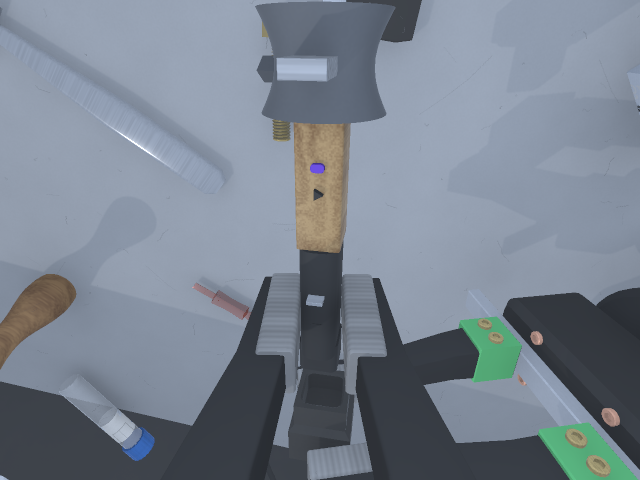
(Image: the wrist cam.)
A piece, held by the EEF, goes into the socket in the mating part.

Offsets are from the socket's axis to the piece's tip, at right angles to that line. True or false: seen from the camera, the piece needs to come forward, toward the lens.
True
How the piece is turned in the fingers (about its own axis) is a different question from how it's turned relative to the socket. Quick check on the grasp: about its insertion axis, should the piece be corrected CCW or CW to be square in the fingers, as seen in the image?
CCW
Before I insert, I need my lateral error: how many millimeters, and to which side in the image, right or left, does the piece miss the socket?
1.0 mm, left
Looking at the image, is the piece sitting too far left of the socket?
Yes
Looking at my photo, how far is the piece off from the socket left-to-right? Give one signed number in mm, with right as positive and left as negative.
-1.0 mm
